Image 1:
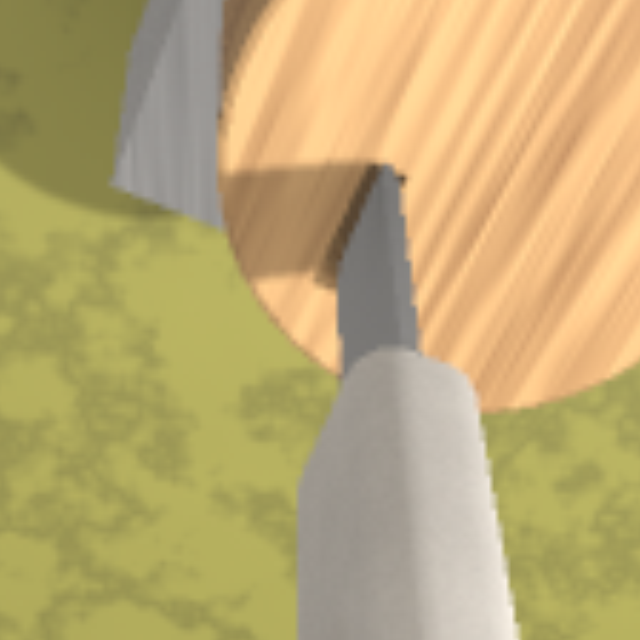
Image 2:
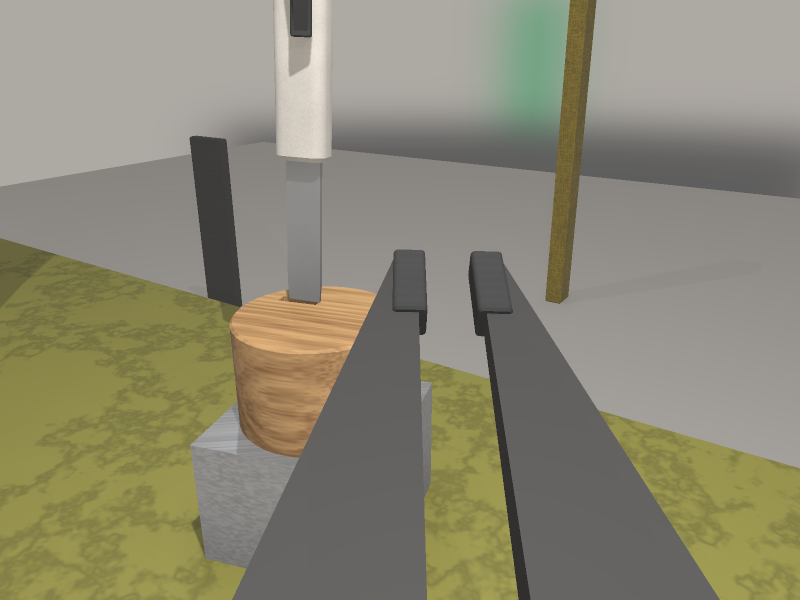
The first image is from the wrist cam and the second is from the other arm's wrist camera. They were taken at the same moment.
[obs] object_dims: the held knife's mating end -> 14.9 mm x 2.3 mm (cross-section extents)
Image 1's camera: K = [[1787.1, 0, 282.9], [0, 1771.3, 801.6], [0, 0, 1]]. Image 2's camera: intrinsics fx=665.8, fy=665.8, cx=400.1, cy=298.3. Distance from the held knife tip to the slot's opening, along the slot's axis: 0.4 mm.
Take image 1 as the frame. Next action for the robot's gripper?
Swing the held knife's tail end 3° further from the camera, pivoting on its tip. Move the held knife 1.1 mm to the left and 2.3 mm further from the camera. Then push it straight in.
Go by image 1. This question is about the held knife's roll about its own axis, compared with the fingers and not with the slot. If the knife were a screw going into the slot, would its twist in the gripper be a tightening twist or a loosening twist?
It would be a tightening twist of 20 degrees.
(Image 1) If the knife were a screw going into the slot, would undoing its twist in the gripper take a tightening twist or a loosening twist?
It would take a loosening twist of 20 degrees.
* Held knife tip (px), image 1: (365, 214)
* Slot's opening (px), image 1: (358, 231)
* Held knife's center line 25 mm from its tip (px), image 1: (372, 295)
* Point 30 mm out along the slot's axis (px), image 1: (370, 342)
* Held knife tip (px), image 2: (305, 300)
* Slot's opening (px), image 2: (299, 300)
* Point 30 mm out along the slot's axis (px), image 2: (295, 234)
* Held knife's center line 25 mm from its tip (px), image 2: (304, 244)
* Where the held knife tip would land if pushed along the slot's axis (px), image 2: (305, 300)
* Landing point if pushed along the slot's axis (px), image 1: (365, 213)
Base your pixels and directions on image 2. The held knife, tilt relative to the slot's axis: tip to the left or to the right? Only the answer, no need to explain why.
Left
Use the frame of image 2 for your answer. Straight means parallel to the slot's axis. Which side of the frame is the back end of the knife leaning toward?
Right
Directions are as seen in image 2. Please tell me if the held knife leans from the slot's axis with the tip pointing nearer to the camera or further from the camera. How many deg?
1° nearer
